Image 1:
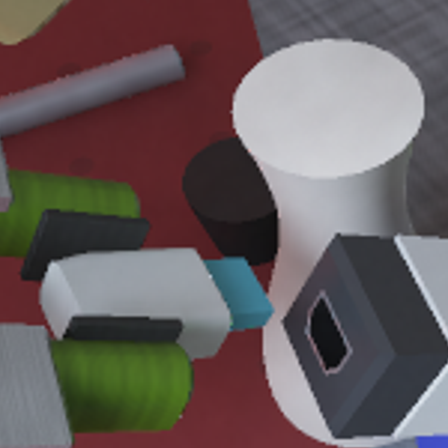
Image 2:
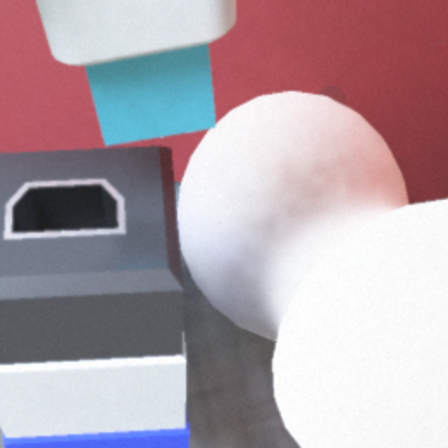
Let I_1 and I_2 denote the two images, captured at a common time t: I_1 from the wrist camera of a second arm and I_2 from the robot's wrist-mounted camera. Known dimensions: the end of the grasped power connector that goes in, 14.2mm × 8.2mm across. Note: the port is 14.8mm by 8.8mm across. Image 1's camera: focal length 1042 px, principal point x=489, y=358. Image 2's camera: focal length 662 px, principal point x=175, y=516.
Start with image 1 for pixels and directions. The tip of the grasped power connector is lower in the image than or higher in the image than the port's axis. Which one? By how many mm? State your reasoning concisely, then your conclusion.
Tip at x=252, y=296, port at x=326, y=336
Gap along the axis ≈ 10.3 mm
Pushed straight in, it lands at x=296, y=297
Its miss has a component of 38.3 px toward the top of the picture
Scale that way ≈ 4.82 px/mm
Offset = 38.3 / 4.82 = 7.9 mm
So: 7.9 mm higher
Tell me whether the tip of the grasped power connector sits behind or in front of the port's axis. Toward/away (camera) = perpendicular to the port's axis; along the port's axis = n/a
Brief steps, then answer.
Image 1: tip at x=252, y=296, port at x=326, y=336
Image 2: tip at x=159, y=116, port at x=65, y=208
Let g be the gap along the axis, d the offset away from image 1's camera, and s the offset downward in image 1
s ≈ -8.0 mm
In image 1 it looks 14.9 mm out along the axis: 0.84 g + 0.54 d + 0.01 s = 14.9
In image 2 it looks 14.1 mm across the axis (right is positive): 0.76 d - 0.65 s = 14.1
Solving: g = 10.3 mm, d = 11.7 mm
So: behind
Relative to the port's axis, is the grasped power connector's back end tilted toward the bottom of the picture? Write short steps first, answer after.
Tip at x=252, y=296
30 mm back along its center line: x=114, y=310
If it were straight, that would be at x=108, y=292
The difference has a component of 17.9 px toward the bottom of the picture
At about 5.4 px/mm, that's 17.9 / 5.4 = 3.3 mm
Its back end leans asin(3.3 / 30) = 6° that way, so its tip points toward the top of the picture
So: yes
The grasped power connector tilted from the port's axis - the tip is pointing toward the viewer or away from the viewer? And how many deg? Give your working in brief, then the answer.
Tip at x=252, y=296
30 mm back along its center line: x=114, y=310
If it were straight, that would be at x=108, y=292
The difference has a component of 5.3 px toward the viewer
At about 2.13 px/mm, that's 5.3 / 2.13 = 2.5 mm
Its back end leans asin(2.5 / 30) = 5° that way, so its tip points away from the viewer
So: 5° away
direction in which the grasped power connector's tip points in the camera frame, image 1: [0.69, -0.13, 0.72]
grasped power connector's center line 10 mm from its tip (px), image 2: x=145, y=35
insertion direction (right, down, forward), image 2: [0.00, 0.39, 0.92]
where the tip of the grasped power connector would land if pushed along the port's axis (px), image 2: x=161, y=184
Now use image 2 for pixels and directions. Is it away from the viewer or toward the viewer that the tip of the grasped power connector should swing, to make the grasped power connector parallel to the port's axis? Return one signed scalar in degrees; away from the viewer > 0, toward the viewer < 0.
1
